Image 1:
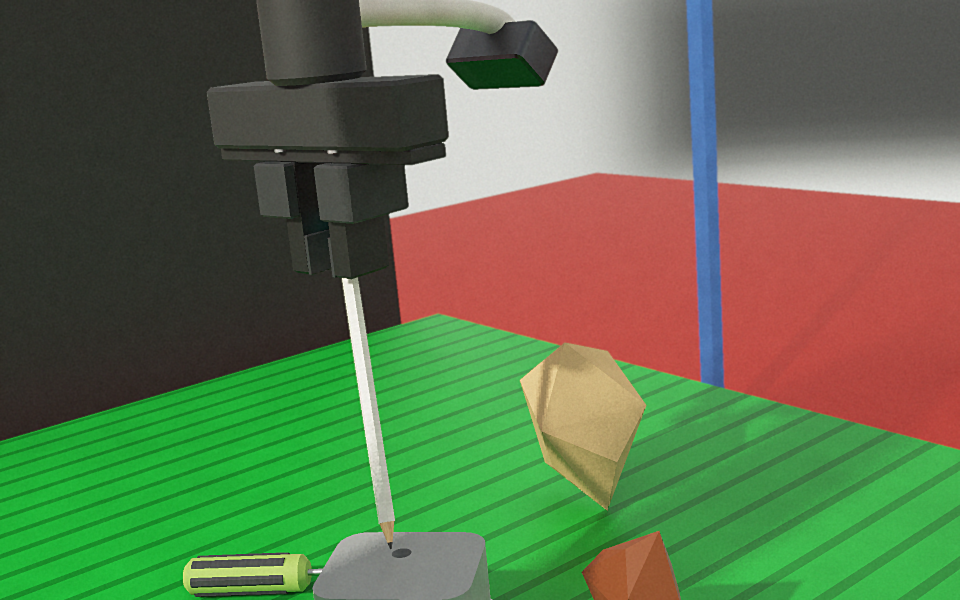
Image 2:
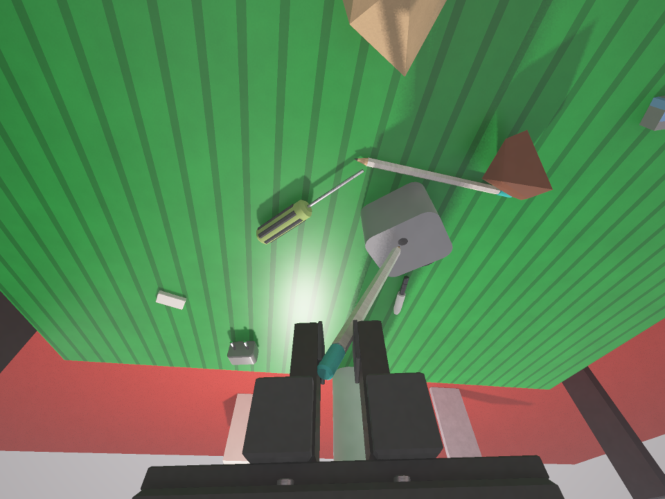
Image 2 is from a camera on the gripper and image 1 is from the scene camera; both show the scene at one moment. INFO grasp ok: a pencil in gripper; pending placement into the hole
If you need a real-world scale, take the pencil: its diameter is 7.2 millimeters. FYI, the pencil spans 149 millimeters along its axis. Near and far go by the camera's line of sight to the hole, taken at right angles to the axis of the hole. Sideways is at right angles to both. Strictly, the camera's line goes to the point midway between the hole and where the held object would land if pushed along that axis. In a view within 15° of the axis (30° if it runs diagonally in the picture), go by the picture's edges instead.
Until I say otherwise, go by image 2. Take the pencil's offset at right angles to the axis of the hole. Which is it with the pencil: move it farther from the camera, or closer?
Move it closer to the camera, 2 mm.
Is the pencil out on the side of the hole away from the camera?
Yes
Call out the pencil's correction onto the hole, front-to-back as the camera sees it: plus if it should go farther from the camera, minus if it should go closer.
-2 mm
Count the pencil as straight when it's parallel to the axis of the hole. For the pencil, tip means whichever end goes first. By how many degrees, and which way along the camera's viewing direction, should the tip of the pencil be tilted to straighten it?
27° toward the camera
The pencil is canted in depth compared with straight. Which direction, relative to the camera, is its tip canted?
Away from the camera
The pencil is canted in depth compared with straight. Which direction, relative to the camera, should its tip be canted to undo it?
Toward the camera
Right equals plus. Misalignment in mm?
-4 mm
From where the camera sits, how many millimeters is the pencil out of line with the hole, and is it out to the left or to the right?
4 mm, to the left
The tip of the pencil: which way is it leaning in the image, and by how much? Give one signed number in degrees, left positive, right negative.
-16°
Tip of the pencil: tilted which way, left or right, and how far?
16° to the right
